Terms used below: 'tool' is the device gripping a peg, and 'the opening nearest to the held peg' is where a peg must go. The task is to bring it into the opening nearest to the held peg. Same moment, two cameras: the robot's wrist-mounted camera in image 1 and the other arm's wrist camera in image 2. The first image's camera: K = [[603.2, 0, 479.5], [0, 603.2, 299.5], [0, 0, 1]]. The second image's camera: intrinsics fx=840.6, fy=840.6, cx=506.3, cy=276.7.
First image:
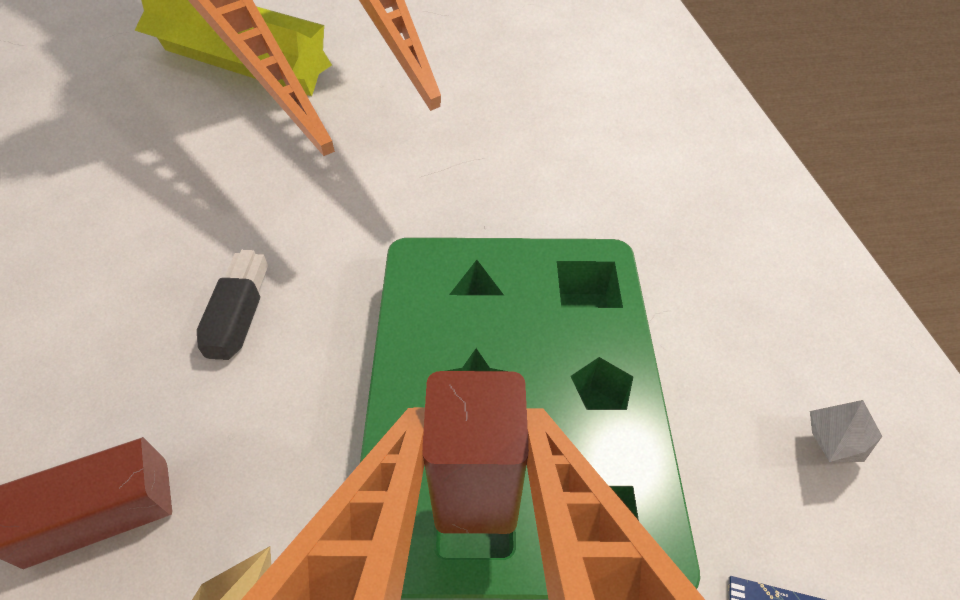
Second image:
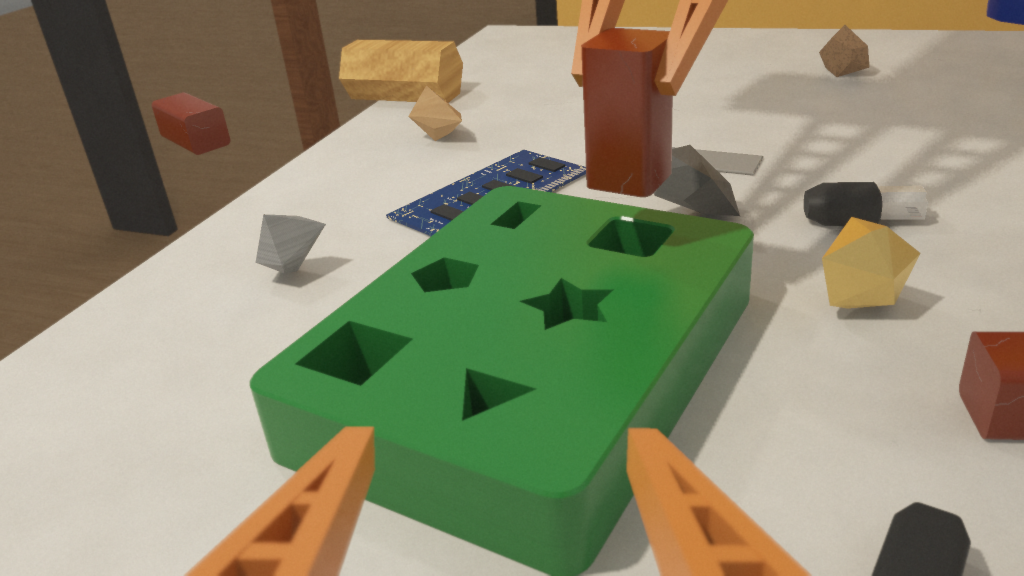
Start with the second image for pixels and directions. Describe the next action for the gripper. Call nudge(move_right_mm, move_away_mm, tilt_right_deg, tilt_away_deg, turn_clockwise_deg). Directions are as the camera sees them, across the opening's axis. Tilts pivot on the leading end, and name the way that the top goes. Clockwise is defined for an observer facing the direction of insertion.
nudge(0.3, 0.0, 0, 0, 0)
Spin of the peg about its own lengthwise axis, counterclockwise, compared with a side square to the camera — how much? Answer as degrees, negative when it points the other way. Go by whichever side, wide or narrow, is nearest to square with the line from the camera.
-23
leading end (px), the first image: x=476, y=492
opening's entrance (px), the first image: x=474, y=517
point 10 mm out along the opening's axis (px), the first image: x=475, y=504
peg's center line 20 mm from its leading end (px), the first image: x=475, y=458
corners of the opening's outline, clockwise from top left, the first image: x=438, y=480, x=511, y=481, x=513, y=557, x=435, y=557
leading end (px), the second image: x=629, y=179
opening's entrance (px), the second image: x=630, y=235
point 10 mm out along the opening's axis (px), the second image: x=630, y=205
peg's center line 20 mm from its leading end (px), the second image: x=628, y=113
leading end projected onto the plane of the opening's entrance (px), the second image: x=629, y=235
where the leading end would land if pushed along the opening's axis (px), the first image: x=475, y=517
